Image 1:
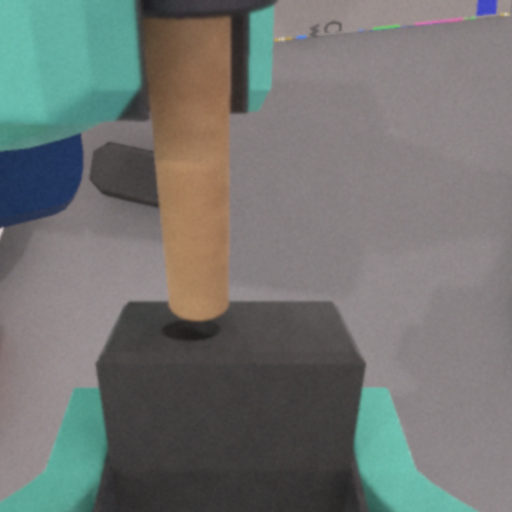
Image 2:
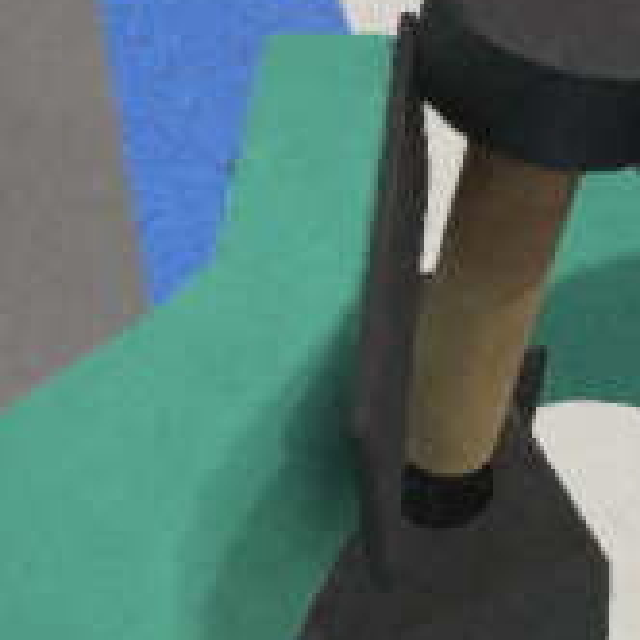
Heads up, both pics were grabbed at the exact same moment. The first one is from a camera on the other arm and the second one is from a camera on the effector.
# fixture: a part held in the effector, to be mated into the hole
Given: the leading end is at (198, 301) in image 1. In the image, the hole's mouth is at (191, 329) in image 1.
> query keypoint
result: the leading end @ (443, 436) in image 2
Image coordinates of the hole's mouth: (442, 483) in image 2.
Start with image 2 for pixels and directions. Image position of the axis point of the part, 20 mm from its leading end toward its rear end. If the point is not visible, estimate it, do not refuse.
(513, 197)

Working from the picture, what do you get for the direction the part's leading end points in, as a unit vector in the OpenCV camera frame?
[-0.24, 0.78, 0.58]

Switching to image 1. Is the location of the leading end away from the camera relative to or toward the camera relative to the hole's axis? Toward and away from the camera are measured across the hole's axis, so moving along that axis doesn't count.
Toward

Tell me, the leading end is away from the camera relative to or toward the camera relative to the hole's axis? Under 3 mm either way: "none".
none

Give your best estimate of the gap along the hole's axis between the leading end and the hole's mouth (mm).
3.6 mm

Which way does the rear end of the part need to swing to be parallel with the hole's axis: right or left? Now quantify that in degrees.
Right, 1°

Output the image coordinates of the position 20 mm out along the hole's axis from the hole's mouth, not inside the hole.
(183, 135)

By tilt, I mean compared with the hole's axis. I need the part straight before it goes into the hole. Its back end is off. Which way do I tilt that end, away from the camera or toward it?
Away from the camera.

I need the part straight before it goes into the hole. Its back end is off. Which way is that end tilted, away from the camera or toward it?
Toward the camera.

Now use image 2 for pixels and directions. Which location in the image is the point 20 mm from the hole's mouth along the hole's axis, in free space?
(423, 279)

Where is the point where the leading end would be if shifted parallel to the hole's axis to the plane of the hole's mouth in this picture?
(446, 468)

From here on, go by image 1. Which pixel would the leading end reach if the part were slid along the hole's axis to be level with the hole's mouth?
(199, 331)
